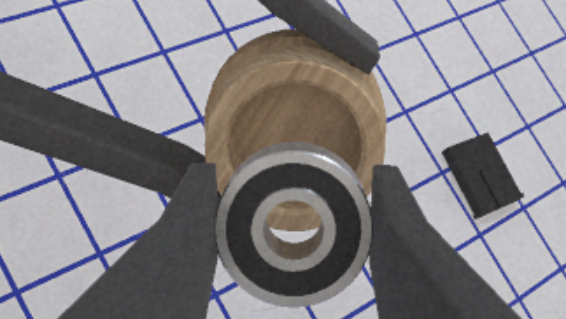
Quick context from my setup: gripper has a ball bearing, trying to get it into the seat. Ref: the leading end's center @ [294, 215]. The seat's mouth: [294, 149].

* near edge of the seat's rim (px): [295, 84]
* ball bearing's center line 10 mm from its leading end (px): [293, 227]
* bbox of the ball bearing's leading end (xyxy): [220, 141, 368, 287]
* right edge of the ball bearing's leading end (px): [368, 216]
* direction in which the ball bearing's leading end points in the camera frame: [0.01, -0.10, 0.99]
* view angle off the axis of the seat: 19 degrees
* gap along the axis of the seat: 24.4 mm
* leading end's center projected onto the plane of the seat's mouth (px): [294, 165]
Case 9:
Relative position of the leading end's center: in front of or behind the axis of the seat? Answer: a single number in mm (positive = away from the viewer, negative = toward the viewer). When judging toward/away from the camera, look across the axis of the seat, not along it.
3.4
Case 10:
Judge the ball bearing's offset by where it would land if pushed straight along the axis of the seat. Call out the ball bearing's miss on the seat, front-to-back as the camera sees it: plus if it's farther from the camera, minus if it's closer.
+3.4 mm
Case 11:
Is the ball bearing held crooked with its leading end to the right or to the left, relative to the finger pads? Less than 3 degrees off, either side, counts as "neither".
neither
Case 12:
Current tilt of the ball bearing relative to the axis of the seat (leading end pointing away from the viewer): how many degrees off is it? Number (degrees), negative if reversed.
12
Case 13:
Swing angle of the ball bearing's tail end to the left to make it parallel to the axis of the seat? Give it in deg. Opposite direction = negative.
0
